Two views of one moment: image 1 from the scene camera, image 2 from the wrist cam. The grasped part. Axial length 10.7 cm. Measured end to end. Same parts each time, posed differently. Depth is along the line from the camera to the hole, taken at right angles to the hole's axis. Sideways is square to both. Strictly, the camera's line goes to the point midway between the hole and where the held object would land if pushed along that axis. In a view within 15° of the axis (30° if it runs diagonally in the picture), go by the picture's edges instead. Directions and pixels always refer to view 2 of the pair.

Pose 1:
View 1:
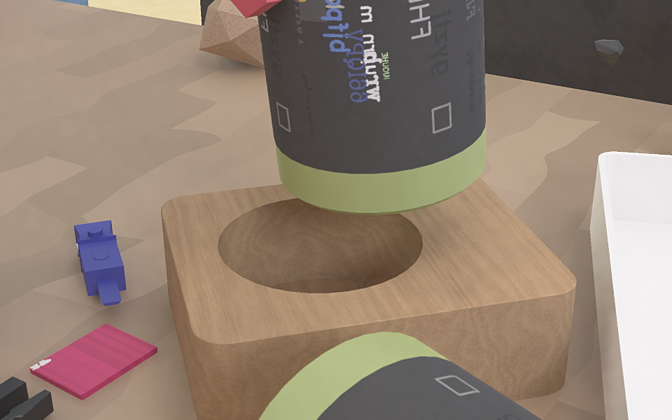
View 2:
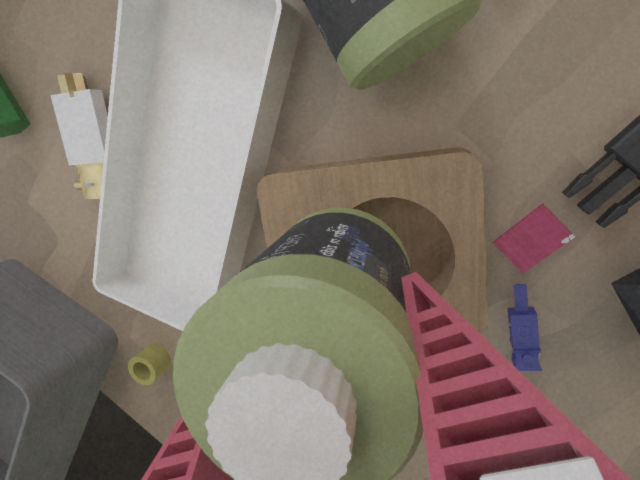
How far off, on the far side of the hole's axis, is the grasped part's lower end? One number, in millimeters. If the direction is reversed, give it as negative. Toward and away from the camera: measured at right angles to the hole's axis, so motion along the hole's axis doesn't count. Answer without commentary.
8

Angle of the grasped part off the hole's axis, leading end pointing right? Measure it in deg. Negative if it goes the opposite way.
-4
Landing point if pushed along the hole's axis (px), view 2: (351, 256)

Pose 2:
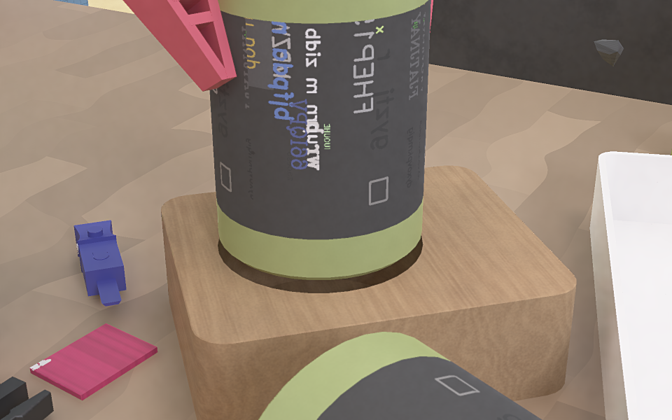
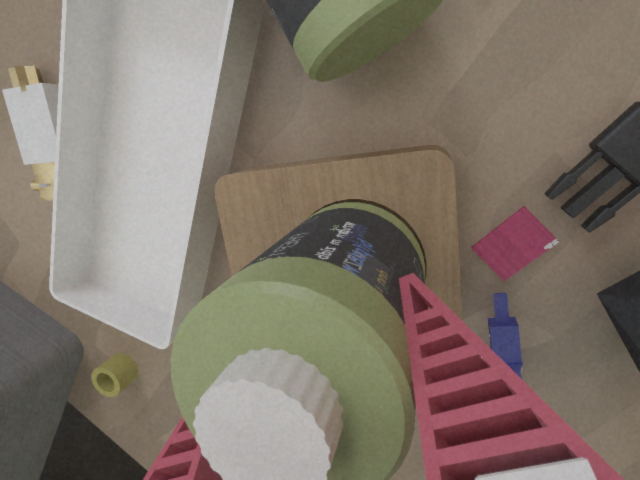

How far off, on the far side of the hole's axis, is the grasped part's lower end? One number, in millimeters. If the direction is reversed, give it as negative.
0

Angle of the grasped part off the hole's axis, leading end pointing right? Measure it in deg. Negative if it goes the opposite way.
0
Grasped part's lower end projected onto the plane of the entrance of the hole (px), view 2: (355, 266)

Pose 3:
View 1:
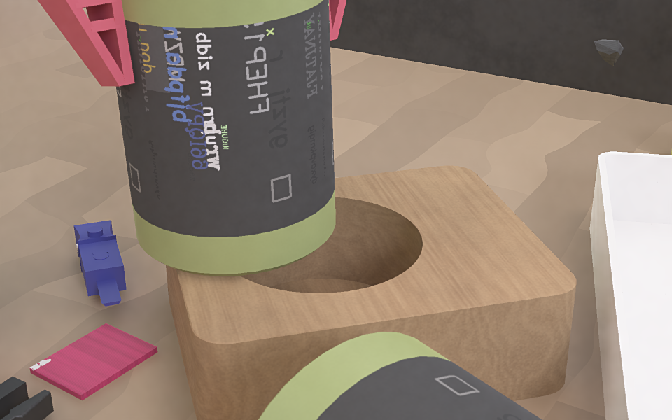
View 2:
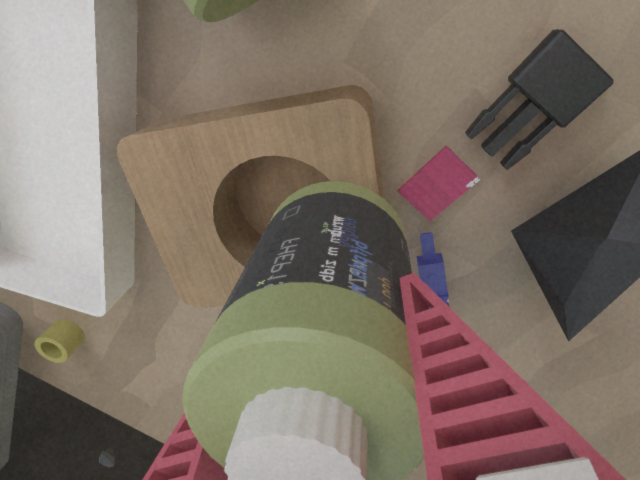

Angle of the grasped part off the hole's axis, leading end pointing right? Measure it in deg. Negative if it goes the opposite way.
-1
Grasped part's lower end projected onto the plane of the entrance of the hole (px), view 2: (336, 244)

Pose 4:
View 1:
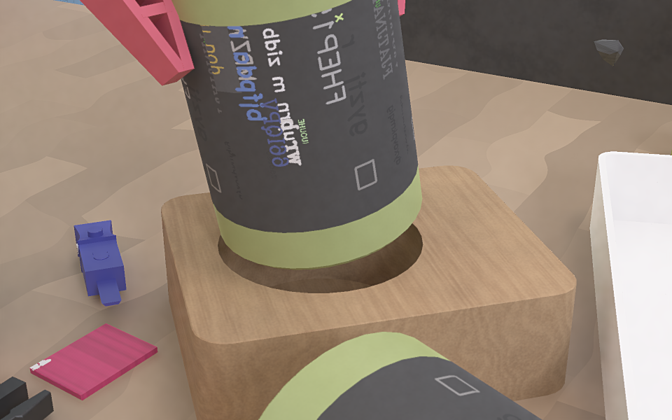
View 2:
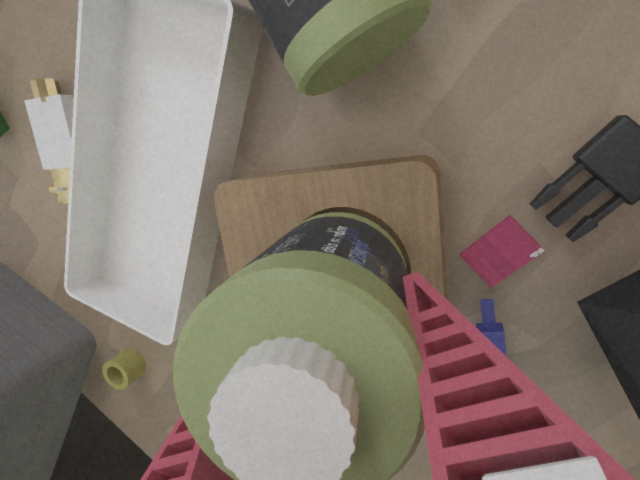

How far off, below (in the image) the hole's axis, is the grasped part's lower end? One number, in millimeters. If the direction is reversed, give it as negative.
0

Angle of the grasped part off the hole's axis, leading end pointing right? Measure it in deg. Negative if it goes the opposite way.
-9
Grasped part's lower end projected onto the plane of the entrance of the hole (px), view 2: (344, 271)

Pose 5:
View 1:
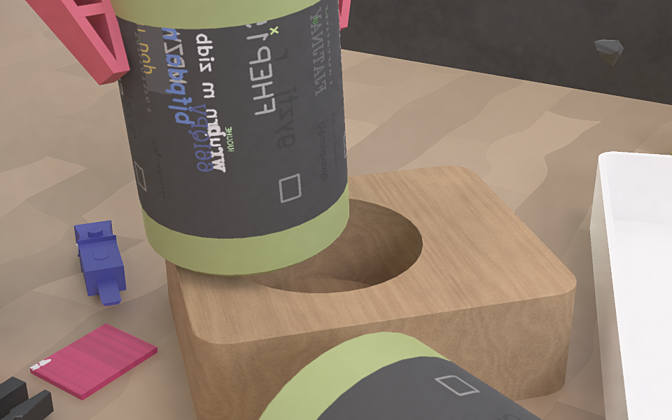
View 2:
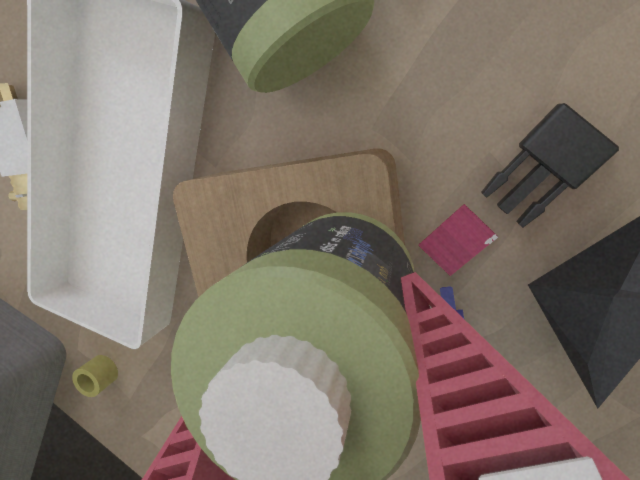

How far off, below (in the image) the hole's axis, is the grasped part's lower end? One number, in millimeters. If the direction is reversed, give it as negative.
2

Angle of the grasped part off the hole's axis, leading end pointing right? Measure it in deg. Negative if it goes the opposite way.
-3
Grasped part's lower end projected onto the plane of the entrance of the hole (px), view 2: (349, 273)
